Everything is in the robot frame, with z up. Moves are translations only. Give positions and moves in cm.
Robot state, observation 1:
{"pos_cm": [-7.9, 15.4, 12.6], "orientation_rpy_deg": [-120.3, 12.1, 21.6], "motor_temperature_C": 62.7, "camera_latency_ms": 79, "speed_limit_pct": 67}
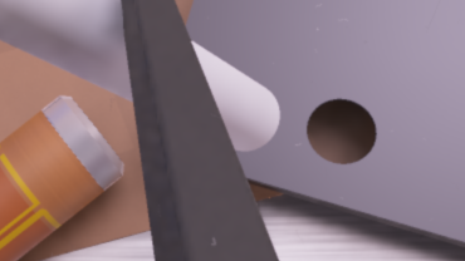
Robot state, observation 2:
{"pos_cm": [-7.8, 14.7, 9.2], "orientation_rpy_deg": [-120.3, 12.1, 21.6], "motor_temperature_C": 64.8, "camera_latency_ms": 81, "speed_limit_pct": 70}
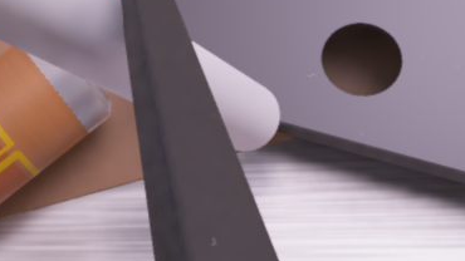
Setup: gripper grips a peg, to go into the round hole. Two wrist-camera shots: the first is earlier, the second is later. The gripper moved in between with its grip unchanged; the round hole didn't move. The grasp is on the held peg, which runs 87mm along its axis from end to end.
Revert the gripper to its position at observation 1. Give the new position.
[-7.9, 15.4, 12.6]

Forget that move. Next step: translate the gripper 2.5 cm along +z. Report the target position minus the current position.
[0.0, 0.0, 2.5]

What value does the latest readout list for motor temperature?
64.8 C
